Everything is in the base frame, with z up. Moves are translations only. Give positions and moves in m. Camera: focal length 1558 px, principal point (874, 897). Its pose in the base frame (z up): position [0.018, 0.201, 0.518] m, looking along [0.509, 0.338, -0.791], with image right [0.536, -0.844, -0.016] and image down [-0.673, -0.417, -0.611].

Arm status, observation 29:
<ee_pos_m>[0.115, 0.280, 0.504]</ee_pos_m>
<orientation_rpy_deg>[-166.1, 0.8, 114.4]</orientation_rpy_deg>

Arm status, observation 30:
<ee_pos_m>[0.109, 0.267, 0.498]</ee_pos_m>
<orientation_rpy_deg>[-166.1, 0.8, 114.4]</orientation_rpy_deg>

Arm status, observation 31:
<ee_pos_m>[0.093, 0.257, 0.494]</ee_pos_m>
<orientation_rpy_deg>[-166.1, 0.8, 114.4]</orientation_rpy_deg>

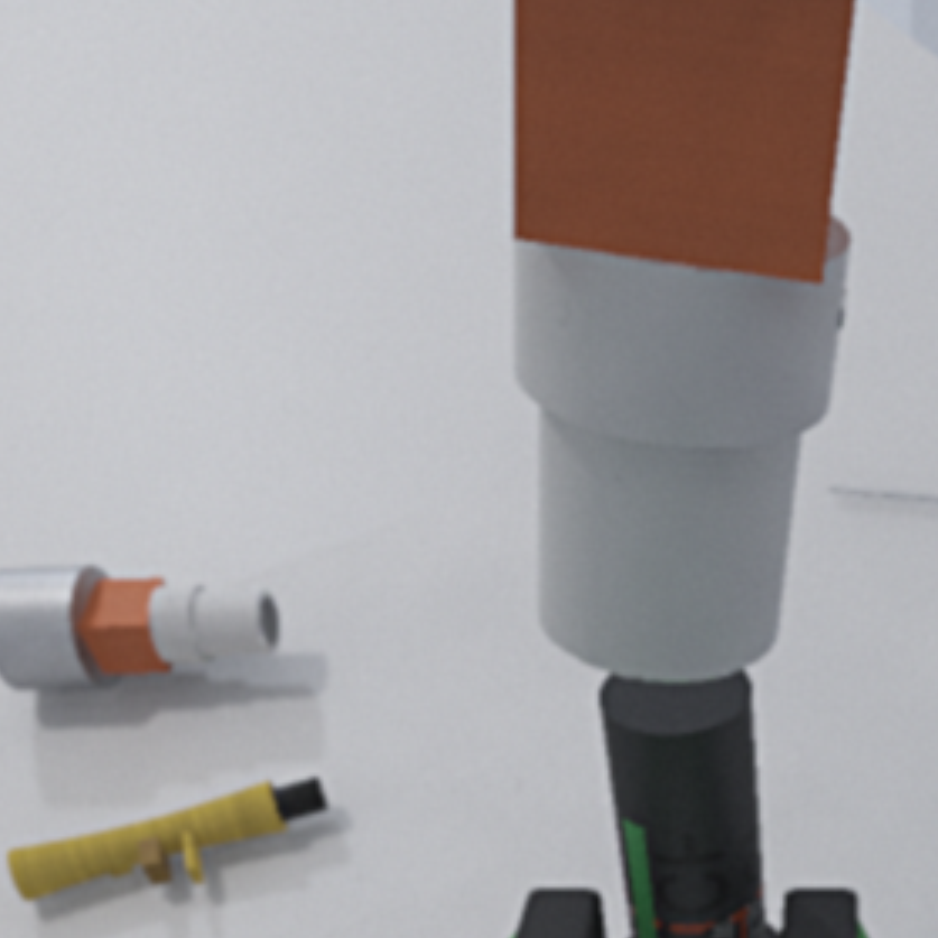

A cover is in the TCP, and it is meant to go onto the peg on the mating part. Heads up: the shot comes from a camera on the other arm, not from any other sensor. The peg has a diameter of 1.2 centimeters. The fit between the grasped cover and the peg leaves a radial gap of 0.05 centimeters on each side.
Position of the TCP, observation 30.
[0.109, 0.267, 0.498]

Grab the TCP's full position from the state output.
[0.093, 0.257, 0.494]

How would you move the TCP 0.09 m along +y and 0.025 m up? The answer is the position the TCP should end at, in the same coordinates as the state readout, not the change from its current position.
[0.093, 0.347, 0.519]
